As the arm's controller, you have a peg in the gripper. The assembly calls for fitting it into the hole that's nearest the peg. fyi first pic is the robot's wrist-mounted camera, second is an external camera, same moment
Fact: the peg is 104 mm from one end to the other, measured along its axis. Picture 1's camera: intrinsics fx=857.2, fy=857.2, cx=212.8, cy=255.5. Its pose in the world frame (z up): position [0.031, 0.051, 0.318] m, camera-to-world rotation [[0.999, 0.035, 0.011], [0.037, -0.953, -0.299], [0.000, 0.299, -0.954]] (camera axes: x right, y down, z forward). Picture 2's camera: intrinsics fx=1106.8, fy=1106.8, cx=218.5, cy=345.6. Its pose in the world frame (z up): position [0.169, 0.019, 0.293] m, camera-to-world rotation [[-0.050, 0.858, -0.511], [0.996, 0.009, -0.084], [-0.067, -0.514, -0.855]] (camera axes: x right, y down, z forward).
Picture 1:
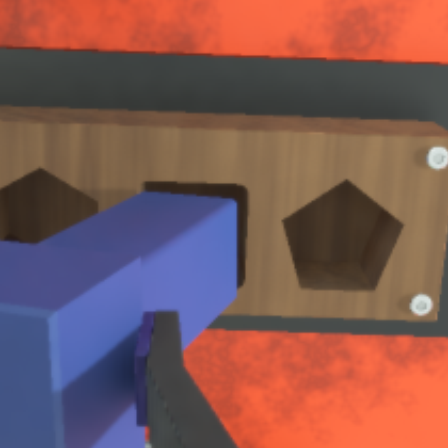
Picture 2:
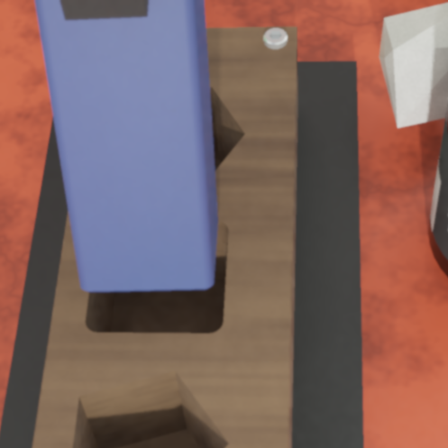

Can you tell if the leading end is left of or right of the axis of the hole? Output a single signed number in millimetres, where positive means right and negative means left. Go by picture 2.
-0.5
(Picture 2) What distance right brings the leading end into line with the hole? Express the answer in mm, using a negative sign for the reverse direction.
0.5
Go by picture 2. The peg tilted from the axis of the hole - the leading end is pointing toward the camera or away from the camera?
Toward
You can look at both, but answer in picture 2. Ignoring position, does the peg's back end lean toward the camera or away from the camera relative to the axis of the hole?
Away
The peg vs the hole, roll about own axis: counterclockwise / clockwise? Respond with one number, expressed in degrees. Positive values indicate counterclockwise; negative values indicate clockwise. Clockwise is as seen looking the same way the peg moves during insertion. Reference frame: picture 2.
2
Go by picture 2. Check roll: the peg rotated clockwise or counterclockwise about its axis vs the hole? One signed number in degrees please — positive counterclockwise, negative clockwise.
2
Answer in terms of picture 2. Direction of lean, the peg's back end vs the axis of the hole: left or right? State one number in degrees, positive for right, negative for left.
4
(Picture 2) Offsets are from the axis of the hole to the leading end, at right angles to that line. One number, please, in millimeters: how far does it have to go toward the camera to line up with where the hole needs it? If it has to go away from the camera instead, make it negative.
+0.8 mm
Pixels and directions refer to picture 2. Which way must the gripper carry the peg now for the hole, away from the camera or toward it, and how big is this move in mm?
Toward the camera, 0.8 mm.
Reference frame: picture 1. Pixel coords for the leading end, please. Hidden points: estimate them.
(188, 245)
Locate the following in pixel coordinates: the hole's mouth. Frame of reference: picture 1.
(191, 236)
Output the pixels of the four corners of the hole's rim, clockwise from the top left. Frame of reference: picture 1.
(137, 180), (249, 184), (244, 290), (136, 286)
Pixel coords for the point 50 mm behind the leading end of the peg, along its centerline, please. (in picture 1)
(104, 304)
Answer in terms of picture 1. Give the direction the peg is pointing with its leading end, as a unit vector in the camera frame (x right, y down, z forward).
[0.35, -0.28, 0.90]
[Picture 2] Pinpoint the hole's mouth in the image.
(158, 275)
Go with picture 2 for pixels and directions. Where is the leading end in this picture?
(152, 256)
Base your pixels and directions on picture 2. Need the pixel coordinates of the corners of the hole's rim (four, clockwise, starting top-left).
(98, 220), (229, 220), (222, 333), (83, 332)
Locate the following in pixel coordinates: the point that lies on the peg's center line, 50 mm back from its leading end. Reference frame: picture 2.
(129, 43)
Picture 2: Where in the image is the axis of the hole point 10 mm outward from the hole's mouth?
(153, 249)
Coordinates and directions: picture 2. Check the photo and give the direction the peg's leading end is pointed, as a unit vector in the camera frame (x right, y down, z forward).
[0.05, 0.78, 0.62]
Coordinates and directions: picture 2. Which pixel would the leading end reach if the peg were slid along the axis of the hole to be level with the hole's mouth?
(155, 272)
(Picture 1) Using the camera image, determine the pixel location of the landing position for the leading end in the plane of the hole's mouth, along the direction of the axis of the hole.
(189, 238)
